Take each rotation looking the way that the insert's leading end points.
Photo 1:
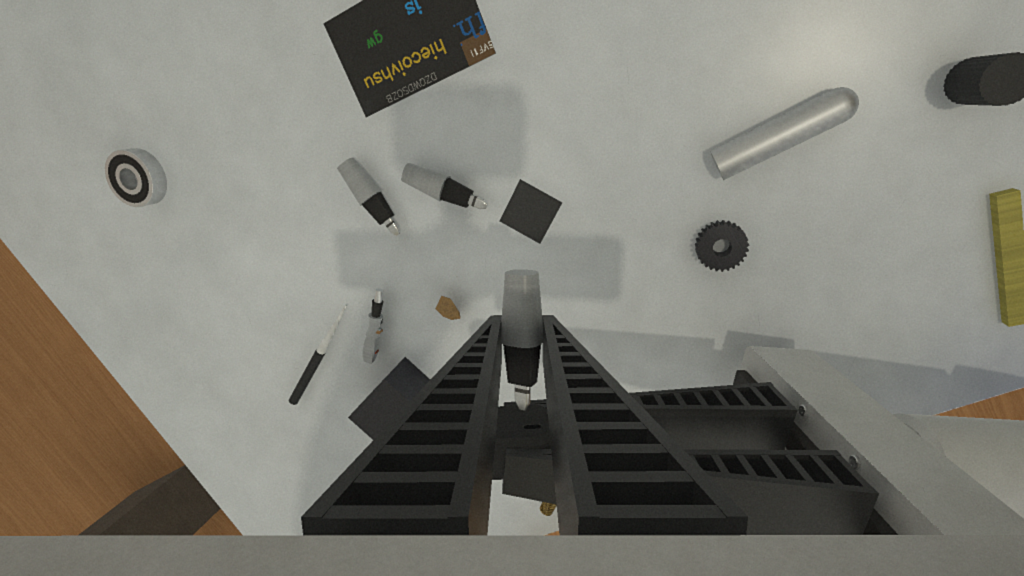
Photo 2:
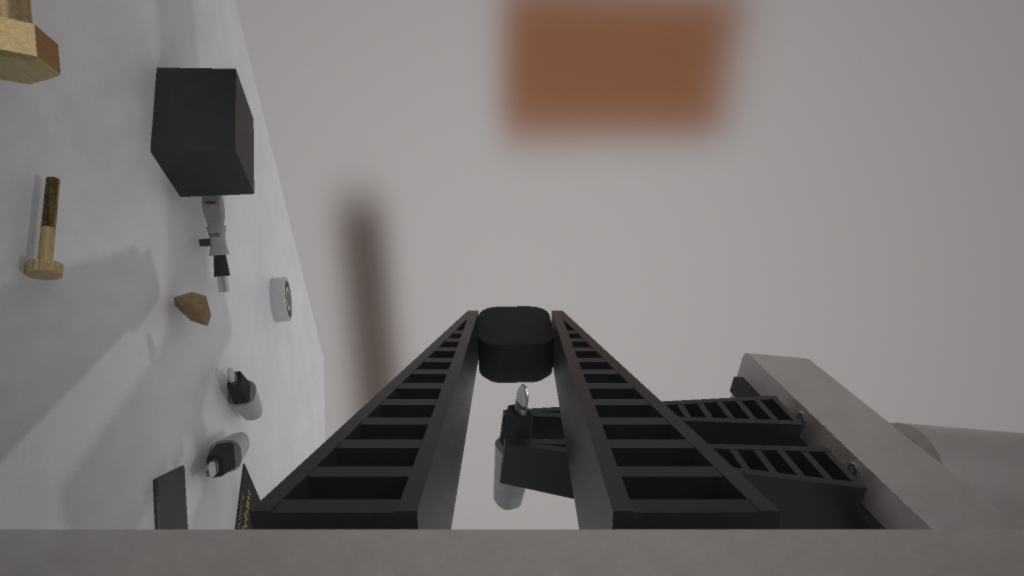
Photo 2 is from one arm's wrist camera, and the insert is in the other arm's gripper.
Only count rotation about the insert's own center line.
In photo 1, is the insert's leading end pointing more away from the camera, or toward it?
away

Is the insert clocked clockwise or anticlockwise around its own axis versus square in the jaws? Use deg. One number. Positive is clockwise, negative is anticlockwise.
+27

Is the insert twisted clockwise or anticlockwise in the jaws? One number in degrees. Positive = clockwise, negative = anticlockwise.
+27
